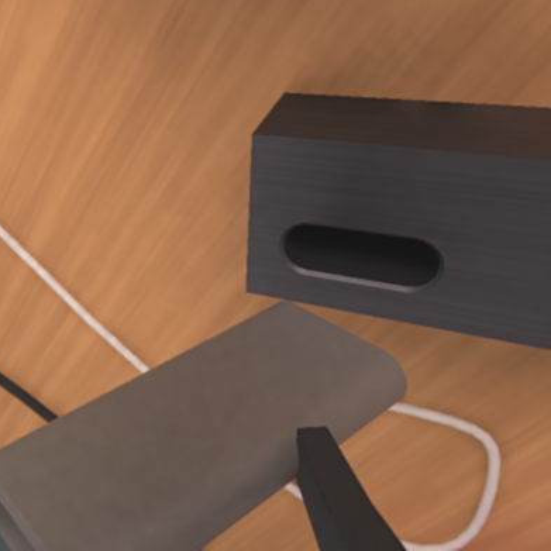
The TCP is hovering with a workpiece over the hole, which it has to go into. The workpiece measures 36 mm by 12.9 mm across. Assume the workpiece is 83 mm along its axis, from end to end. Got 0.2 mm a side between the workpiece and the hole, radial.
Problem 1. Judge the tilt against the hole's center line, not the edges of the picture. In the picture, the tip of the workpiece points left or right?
right
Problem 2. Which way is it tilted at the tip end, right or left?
right
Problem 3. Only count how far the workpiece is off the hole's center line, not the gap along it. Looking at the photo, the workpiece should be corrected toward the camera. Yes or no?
Yes
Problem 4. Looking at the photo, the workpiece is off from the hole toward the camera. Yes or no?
No
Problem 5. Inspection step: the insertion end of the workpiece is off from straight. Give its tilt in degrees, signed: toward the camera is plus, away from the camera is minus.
1.5°
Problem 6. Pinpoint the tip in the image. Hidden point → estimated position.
(336, 346)
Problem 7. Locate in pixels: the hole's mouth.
(357, 257)
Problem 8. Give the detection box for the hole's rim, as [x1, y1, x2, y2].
[283, 226, 439, 288]
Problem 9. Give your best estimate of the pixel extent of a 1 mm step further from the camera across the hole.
3.5
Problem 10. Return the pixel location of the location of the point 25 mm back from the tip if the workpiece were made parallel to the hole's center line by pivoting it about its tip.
(318, 420)
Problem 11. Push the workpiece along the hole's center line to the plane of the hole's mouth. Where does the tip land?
(348, 295)
